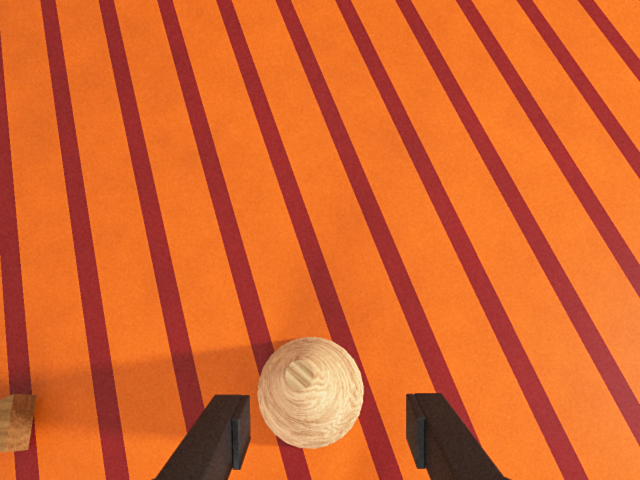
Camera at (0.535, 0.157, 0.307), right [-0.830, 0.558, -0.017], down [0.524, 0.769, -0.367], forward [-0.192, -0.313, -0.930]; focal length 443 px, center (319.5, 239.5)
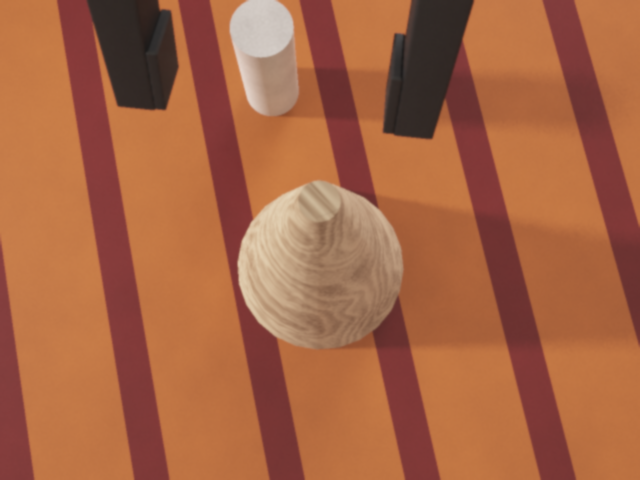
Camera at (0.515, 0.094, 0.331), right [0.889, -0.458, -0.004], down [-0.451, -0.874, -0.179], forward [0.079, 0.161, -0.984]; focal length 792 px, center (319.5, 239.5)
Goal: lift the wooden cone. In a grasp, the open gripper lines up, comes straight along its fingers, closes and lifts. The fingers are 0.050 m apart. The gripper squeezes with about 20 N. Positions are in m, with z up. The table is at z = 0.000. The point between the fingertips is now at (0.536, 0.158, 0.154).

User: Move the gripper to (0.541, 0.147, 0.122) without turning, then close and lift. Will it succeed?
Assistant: No

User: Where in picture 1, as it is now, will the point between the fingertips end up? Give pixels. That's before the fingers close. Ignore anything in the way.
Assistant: (301, 398)

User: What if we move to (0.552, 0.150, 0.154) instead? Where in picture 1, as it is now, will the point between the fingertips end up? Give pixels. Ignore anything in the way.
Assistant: (271, 426)

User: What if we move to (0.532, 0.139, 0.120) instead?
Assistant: (308, 369)

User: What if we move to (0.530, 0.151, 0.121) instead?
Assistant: (331, 392)

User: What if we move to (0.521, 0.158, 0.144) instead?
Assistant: (362, 391)
